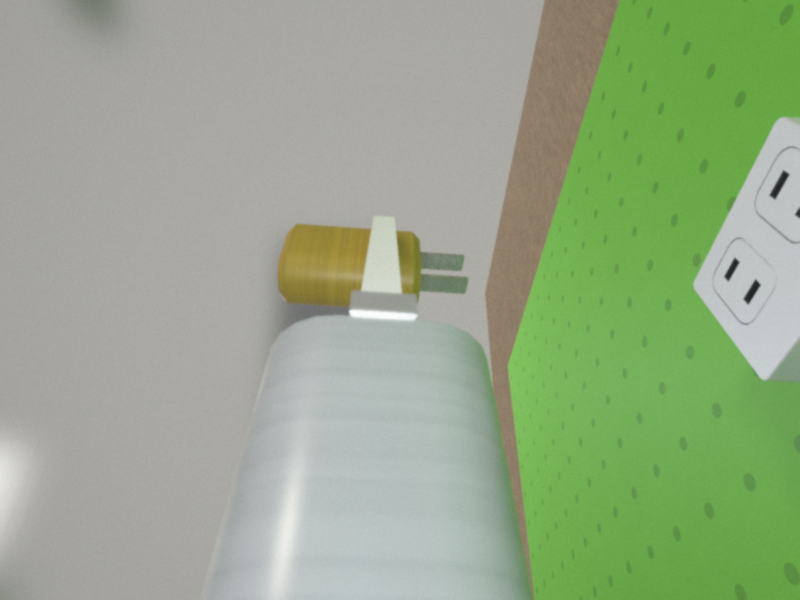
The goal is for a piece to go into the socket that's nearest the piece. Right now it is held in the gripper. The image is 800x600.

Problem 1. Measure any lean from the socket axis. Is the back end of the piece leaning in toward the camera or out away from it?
toward
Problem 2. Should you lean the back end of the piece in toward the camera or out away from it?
away
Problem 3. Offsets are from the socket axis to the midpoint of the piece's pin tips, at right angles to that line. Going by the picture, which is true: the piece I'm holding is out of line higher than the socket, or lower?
lower
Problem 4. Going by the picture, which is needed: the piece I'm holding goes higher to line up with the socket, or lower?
higher
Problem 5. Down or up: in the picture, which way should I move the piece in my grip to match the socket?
up
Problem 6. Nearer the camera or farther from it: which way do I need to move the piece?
Nearer the camera.
